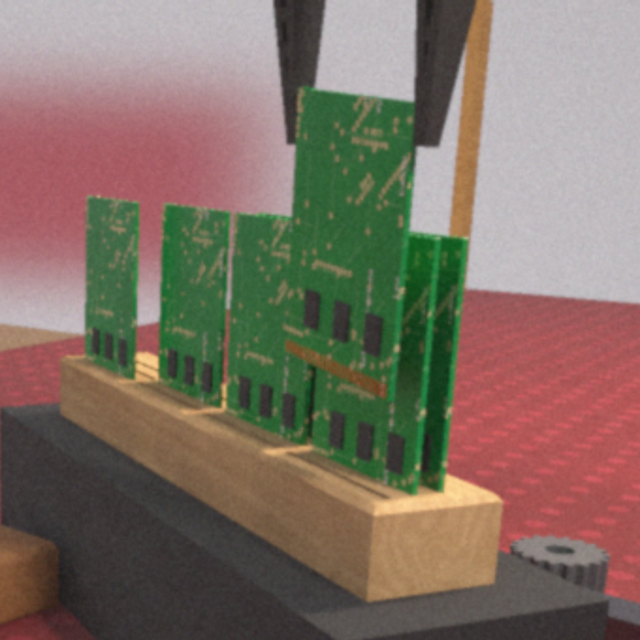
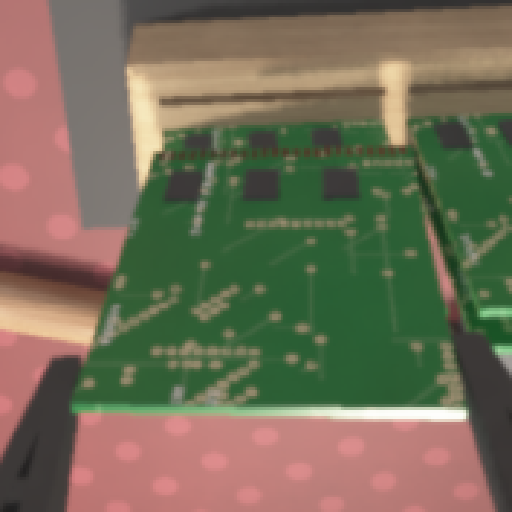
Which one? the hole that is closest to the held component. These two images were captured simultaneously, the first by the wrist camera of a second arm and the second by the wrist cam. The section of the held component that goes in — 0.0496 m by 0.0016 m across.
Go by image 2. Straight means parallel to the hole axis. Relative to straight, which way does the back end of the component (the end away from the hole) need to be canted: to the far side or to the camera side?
Far side
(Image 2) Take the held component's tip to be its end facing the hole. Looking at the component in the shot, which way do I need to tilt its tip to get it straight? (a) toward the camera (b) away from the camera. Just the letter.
a
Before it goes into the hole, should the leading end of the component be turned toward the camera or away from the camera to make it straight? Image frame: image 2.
toward
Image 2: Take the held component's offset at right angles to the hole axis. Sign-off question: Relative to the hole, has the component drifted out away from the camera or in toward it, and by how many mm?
In toward the camera, 2.0 mm
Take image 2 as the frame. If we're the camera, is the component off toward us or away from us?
toward us
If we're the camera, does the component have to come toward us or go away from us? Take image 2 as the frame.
away from us
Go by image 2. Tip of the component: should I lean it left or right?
Left.
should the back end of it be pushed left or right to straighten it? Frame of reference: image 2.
right
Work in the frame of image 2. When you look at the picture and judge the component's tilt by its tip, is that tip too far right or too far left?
The tip is too far right.
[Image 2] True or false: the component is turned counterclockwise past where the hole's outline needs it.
True
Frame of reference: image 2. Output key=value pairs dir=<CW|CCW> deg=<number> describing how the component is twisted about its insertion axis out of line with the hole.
dir=CCW deg=2
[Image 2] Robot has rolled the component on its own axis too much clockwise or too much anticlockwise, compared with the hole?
anticlockwise
